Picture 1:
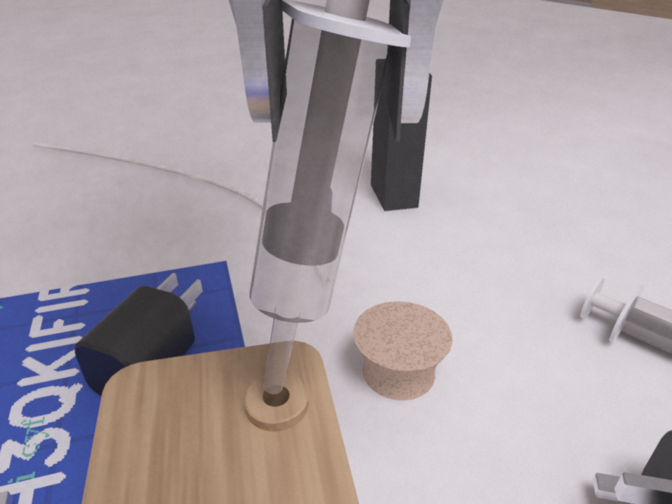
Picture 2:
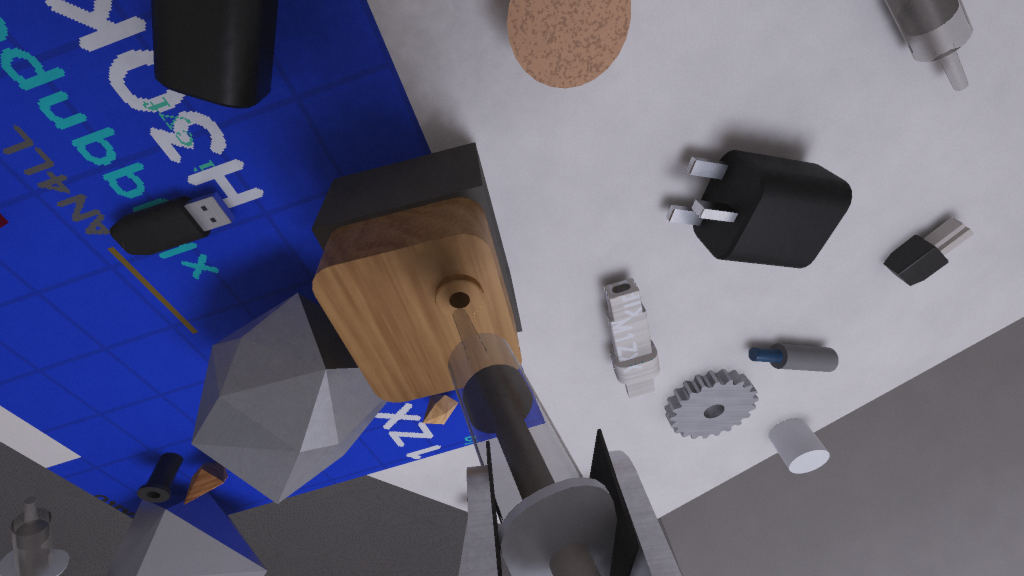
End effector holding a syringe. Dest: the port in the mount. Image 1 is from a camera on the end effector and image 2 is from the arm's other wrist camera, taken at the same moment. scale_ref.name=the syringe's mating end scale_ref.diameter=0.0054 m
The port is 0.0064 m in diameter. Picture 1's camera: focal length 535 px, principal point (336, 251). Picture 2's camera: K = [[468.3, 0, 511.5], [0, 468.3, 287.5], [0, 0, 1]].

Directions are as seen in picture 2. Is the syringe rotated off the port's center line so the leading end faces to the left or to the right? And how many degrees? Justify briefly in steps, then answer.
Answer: Leading end at (459, 314)
50 mm back along its center line: (511, 431)
If it were straight, that would be at (466, 462)
The difference has a component of 45.9 px to the right
At about 4.69 px/mm, that's 45.9 / 4.69 = 9.8 mm
Its rear end leans asin(9.8 / 50) = 11° that way, so its leading end points to the left
Answer: Left, 11°
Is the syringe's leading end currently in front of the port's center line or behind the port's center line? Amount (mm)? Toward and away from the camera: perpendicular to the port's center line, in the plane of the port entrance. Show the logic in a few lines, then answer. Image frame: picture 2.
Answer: Picture 2: leading end at (459, 314), port at (459, 300)
Picture 1: leading end at (272, 387), port at (276, 395)
Let g be the gap along the axis, d the offset away from picture 2's camera, and s the offset to the right in picture 2
s ≈ -0.2 mm
In picture 2 it looks 4.2 mm out along the axis: 0.62 g + 0.79 d = 4.2
In picture 1 it looks 1.9 mm out along the axis: 0.64 g - 0.75 d - 0.15 s = 1.9
Solving: g = 4.8 mm, d = 1.6 mm
Answer: Behind, 1.6 mm
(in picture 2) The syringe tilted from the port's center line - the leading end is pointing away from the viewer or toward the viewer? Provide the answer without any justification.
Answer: Away
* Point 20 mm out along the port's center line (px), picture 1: (269, 333)
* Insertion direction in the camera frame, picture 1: [0.00, 0.82, 0.58]
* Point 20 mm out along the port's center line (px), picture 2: (461, 345)
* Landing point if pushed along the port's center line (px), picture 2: (459, 304)
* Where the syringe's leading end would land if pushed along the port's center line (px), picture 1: (274, 401)
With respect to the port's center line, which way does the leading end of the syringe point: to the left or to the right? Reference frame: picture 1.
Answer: Left
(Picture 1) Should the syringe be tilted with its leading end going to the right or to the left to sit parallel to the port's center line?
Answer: Right
